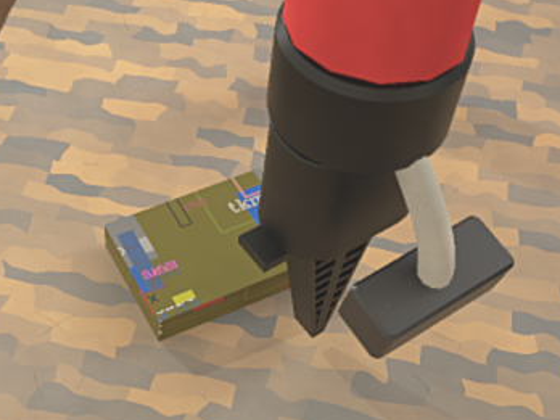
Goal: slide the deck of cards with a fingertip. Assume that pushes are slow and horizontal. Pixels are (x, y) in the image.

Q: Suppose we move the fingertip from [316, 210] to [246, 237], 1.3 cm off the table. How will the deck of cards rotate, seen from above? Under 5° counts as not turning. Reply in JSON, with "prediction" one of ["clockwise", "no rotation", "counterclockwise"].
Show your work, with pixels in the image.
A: In the image, it goes mostly left.
The center of mass is at [211, 250].
The push's line passes through the center of mass.
Pushing left, through the center of mass, slides it with almost no turn.
Answer: {"prediction": "no rotation"}
